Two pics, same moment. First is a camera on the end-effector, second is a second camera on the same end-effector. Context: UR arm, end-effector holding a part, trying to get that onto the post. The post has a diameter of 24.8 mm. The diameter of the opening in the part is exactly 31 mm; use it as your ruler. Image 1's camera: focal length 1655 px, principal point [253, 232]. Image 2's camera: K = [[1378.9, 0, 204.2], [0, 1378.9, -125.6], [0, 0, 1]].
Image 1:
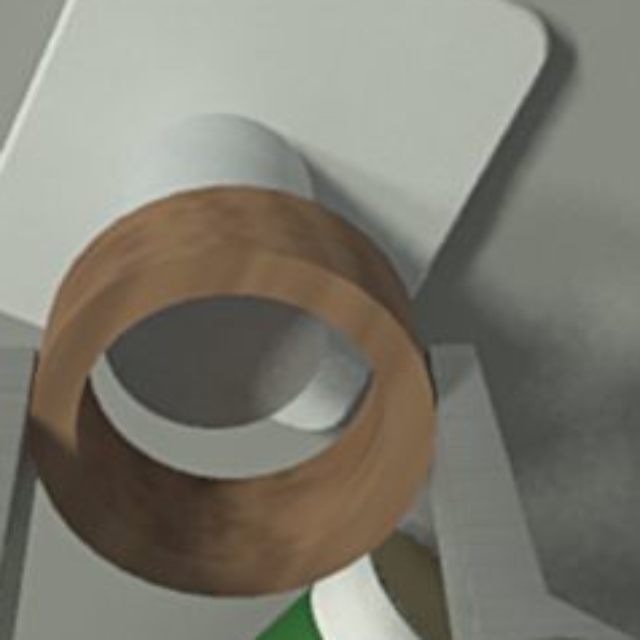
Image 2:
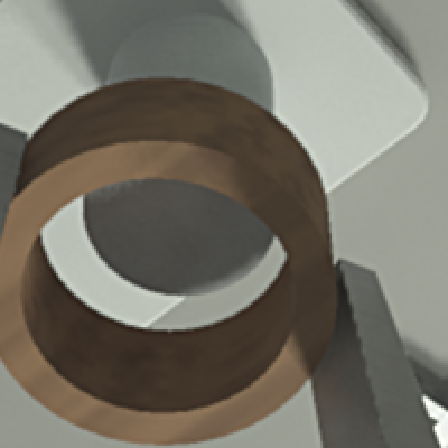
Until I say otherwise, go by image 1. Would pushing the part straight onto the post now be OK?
Yes. It's lined up and straight, so slide it straight on.
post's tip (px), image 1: [214, 332]
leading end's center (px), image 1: [232, 355]
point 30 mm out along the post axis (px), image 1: [211, 489]
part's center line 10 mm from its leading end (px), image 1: [232, 405]
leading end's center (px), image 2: [165, 223]
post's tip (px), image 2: [180, 212]
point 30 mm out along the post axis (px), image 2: [167, 369]
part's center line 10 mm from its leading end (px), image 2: [160, 271]
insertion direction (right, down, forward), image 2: [0.03, -0.32, 0.95]
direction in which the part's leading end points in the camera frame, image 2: [0.03, -0.32, 0.95]
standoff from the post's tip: 4.3 mm
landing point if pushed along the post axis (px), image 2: [167, 204]
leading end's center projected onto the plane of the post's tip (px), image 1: [232, 336]
